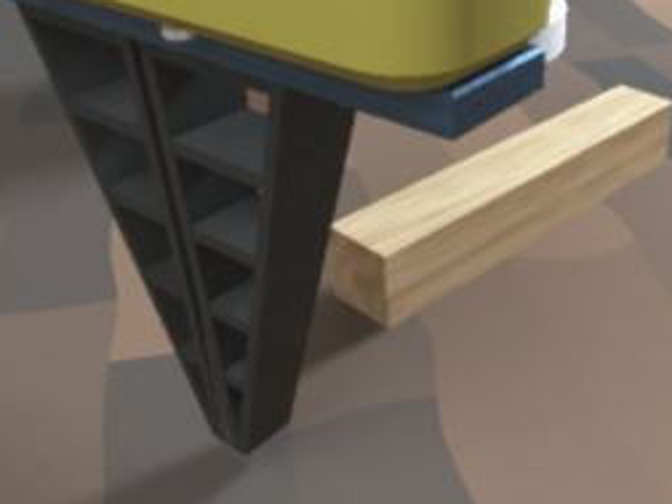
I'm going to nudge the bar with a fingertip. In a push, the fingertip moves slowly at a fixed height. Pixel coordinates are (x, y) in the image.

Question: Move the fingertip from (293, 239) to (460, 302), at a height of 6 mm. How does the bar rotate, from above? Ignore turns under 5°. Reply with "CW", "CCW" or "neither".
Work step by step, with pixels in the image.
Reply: In the image, it goes mostly right.
The center of mass is at (523, 187). Projected to the push's height, it's at (522, 200).
The push's line passes below the center of mass.
Pushing right, below the center of mass, turns it counterclockwise.
Answer: CCW
